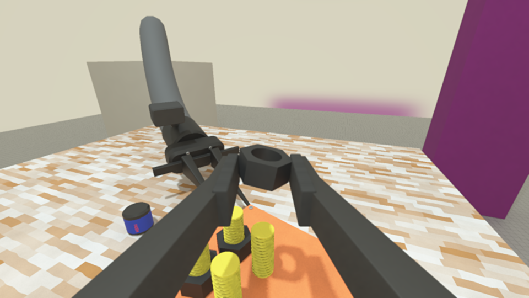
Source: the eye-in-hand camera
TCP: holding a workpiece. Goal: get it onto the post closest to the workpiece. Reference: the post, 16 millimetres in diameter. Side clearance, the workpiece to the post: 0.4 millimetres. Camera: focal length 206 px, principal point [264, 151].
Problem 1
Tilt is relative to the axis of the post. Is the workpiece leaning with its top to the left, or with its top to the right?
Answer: Top to the right

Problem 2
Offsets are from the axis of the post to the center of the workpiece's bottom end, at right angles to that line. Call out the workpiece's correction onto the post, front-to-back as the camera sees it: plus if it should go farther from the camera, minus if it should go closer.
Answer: +6 mm

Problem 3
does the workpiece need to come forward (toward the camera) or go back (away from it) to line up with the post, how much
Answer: back, 6 mm

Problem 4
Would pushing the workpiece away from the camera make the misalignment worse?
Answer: No
